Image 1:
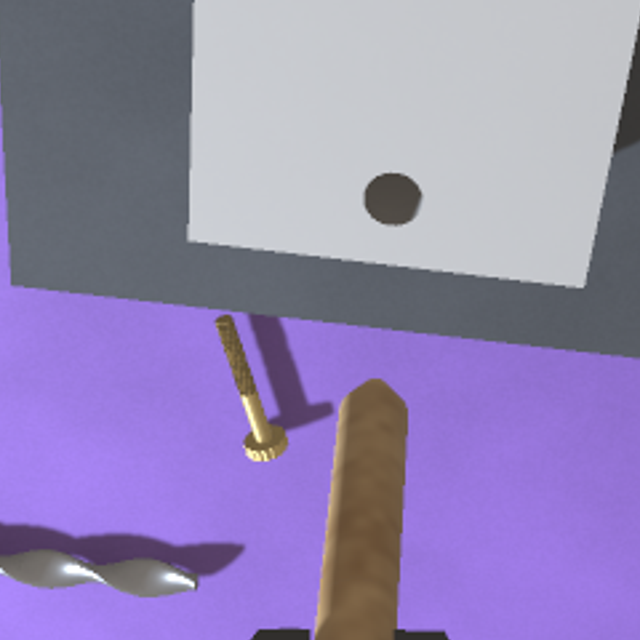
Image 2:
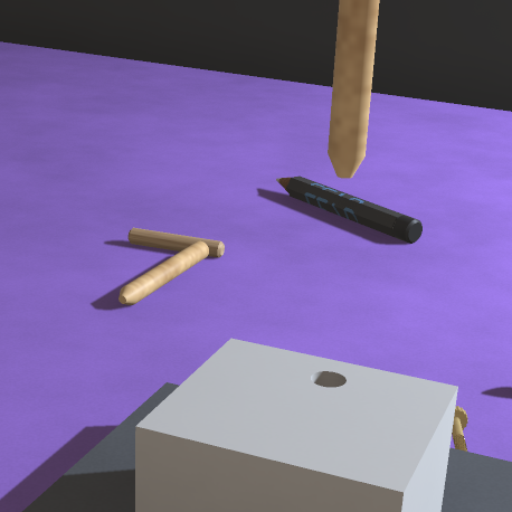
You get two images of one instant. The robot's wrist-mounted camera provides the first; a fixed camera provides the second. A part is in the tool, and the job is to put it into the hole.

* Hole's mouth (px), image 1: [393, 199]
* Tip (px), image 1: [375, 390]
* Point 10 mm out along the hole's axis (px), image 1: [389, 241]
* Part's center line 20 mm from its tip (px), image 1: [365, 515]
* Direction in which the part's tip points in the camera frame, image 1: [0.00, -0.66, 0.75]
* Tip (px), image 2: [344, 176]
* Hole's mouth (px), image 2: [328, 379]
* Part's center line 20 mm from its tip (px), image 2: [353, 66]
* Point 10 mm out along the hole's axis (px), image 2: [332, 333]
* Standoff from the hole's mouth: 42.2 mm
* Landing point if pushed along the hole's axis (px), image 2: [327, 382]
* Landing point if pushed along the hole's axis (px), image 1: [392, 187]

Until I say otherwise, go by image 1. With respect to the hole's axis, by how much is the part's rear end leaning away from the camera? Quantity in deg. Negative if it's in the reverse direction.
0

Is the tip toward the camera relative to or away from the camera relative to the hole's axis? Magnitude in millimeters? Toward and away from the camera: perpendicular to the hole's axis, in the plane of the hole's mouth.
1.6 mm toward

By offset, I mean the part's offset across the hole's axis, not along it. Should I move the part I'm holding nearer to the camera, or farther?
I should move it farther.
